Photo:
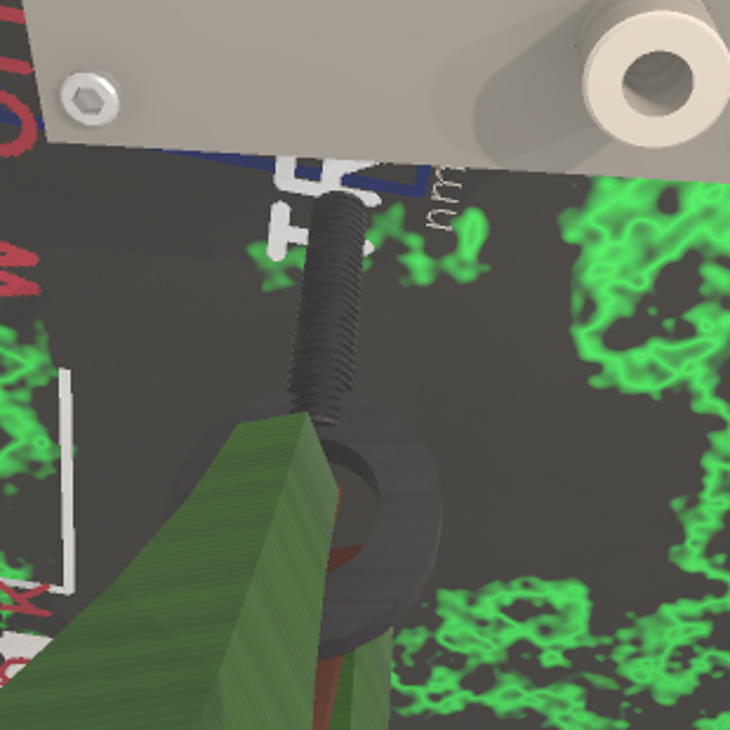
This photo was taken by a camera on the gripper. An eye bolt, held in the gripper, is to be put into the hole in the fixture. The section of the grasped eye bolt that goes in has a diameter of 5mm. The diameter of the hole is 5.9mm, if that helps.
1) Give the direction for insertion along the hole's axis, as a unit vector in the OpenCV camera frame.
[0.03, -0.47, 0.88]

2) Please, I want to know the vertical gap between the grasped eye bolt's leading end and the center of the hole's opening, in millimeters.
0.8 mm

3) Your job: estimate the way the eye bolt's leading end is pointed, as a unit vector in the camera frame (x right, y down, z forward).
[-0.03, -0.69, 0.73]

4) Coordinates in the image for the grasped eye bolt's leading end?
[339, 208]

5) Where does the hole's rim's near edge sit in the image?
[662, 50]

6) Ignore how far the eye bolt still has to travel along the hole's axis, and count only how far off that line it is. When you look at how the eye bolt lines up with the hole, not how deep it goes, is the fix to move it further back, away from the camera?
No

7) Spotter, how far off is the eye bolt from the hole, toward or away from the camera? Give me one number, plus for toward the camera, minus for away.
-13.3 mm

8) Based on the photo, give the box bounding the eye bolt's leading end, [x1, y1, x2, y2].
[312, 189, 366, 227]

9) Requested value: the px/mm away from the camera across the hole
11.3

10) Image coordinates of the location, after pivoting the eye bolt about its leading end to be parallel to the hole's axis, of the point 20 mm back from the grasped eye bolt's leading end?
[292, 351]

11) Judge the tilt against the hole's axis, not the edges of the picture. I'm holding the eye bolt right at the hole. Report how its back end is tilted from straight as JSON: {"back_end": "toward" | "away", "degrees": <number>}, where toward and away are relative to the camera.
{"back_end": "away", "degrees": 14.9}

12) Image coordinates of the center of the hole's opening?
[657, 84]

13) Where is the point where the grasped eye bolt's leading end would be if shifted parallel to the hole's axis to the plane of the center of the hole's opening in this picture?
[340, 204]

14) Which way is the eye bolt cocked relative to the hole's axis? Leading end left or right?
left

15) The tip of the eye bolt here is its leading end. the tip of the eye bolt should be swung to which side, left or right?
right
